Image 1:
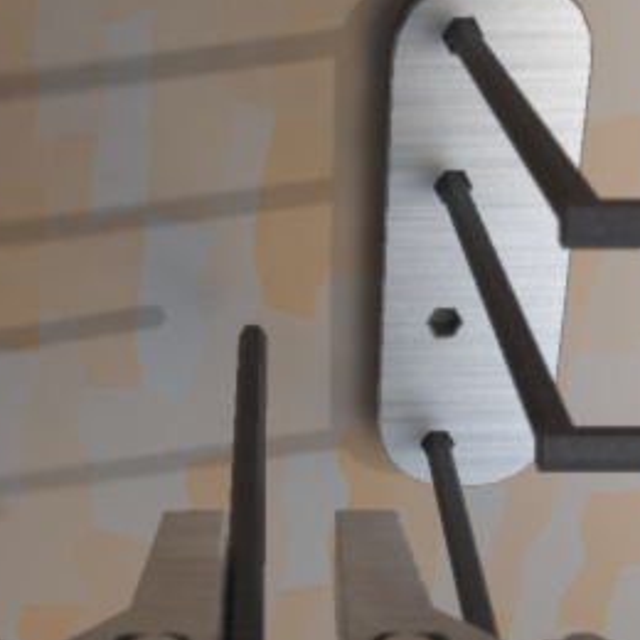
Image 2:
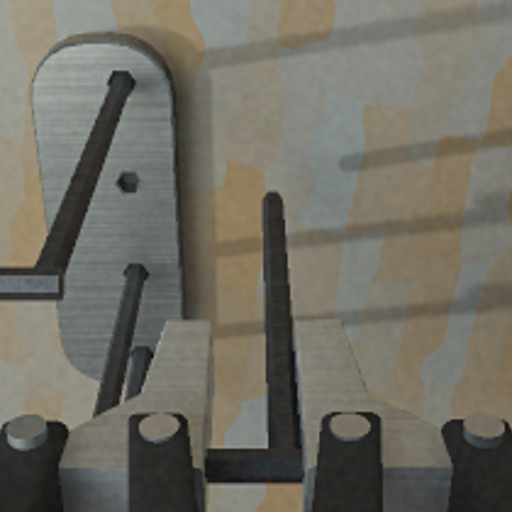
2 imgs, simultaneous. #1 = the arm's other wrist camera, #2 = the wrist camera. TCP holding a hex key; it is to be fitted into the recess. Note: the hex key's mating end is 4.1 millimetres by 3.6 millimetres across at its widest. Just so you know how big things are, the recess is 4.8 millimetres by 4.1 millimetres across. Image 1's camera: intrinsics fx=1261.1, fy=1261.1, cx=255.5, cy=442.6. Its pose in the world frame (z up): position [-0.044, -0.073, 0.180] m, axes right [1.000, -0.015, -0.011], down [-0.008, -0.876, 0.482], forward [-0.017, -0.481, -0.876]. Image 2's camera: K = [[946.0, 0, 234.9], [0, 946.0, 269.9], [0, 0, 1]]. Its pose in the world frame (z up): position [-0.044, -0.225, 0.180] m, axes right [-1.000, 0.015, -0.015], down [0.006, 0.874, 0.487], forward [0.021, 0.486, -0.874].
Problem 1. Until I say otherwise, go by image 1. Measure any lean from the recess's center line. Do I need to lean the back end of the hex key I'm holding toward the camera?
Yes.

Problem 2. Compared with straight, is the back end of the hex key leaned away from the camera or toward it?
Away from the camera

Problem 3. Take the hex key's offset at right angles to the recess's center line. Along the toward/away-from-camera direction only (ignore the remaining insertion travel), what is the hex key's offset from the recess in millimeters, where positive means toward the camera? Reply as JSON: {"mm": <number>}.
{"mm": 5.0}

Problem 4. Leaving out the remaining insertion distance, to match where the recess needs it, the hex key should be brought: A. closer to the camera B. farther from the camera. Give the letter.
B

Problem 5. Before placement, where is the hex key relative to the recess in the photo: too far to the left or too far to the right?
It's too far to the left.

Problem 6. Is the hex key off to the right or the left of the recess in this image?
The left
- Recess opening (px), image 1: [444, 322]
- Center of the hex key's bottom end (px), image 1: [252, 335]
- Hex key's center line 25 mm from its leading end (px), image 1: [250, 421]
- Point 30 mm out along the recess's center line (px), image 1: [472, 415]
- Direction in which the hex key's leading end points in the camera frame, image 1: [0.01, -0.51, 0.86]
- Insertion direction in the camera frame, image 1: [0.01, -0.48, 0.88]
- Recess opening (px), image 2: [129, 183]
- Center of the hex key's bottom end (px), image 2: [272, 199]
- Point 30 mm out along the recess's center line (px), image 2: [109, 254]
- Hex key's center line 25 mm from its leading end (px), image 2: [275, 256]
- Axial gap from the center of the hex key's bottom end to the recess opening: 6.1 mm
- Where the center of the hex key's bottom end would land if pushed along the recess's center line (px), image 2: [271, 186]
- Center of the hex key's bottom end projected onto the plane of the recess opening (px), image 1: [253, 318]

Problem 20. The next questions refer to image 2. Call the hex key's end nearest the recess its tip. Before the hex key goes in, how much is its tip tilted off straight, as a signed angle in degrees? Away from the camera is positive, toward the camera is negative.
+2°

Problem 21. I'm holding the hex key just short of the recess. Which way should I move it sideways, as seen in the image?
Left.

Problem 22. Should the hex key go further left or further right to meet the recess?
left
